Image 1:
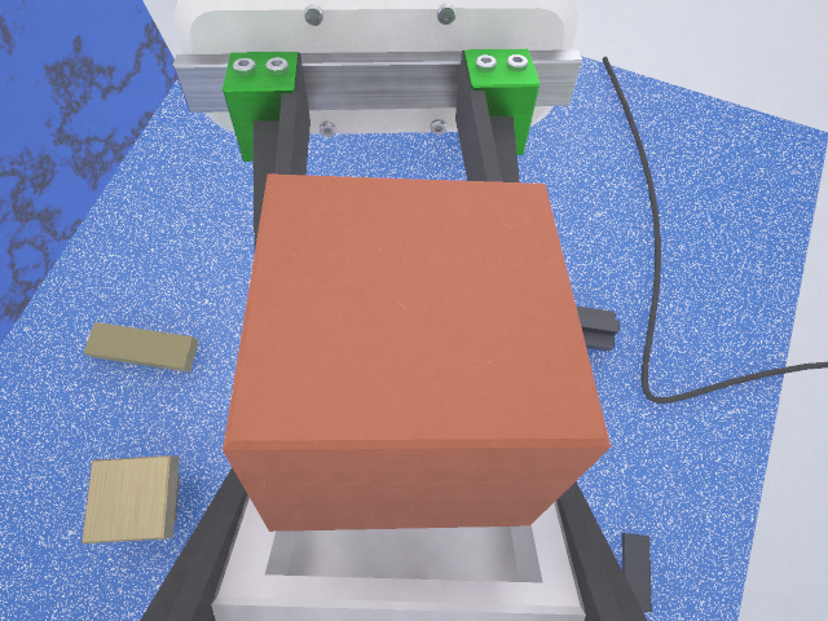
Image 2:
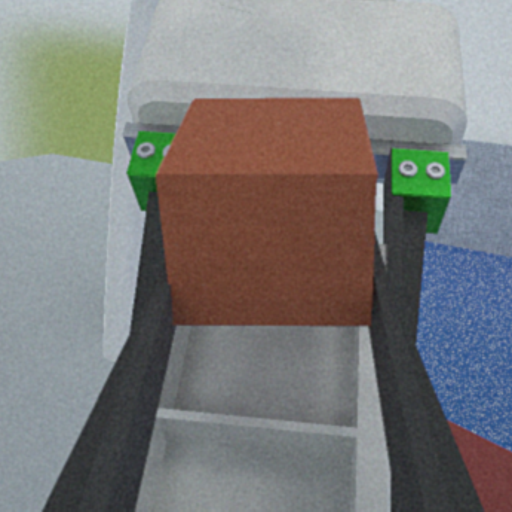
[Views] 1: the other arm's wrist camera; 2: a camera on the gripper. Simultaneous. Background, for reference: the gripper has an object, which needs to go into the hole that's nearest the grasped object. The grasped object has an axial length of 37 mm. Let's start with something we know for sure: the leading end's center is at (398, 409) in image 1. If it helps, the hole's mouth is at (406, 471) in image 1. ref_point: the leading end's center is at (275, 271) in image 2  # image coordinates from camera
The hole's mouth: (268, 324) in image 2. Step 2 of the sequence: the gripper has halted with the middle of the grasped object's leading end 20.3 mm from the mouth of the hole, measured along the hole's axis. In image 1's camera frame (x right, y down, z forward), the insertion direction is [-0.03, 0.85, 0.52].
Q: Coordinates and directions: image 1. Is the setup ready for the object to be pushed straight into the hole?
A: Not yet. Tilt the object's tail end 3° to the left and 24° further from the camera, pivoting on its leading end. Twist it 4° clockwise, as seen from its tail end. Move the object 4.0 mm further from the camera. Then guide it straight in.
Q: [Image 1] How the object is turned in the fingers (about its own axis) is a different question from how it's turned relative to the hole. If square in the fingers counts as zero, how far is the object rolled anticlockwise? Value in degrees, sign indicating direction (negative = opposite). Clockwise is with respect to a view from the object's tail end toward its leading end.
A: -2
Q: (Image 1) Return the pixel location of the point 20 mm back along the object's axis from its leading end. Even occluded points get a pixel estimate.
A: (406, 354)
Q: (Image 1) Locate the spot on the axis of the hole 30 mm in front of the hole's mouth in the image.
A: (411, 353)
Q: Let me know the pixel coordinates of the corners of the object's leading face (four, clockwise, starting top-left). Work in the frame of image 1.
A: (295, 316), (494, 319), (523, 522), (275, 527)
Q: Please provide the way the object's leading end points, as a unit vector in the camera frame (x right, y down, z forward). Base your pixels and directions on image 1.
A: [-0.08, 0.57, 0.82]
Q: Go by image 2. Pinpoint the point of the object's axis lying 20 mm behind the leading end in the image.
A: (273, 197)
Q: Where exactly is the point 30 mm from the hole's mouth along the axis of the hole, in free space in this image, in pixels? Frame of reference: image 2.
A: (264, 263)
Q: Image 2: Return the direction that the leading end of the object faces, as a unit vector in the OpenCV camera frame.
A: [0.02, 0.91, 0.41]
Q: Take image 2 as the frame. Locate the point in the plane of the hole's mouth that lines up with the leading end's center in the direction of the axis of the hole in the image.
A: (277, 311)
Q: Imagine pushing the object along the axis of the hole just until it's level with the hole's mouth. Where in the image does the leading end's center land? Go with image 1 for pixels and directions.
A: (397, 486)
